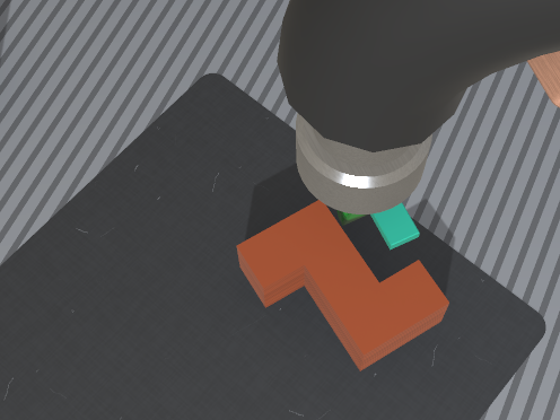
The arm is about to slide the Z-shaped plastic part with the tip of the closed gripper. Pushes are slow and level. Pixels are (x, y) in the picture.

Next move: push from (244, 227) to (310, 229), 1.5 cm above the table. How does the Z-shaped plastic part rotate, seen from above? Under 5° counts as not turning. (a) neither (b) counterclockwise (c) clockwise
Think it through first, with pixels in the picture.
In the picture, it goes mostly right.
The center of mass is at (340, 284).
The push's line passes above the center of mass.
Pushing right, above the center of mass, turns it clockwise.
Answer: c
